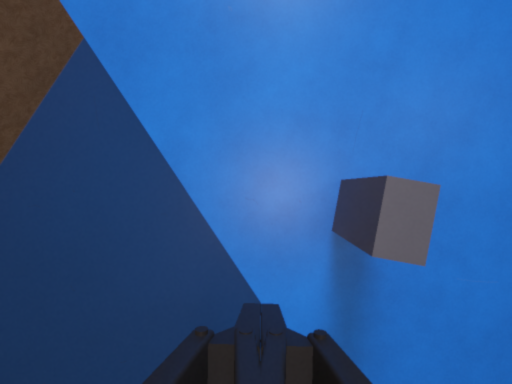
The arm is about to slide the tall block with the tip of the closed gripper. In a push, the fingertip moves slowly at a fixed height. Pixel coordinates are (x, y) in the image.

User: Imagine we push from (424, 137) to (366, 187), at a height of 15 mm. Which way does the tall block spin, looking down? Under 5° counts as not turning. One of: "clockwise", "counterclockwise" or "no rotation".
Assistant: counterclockwise
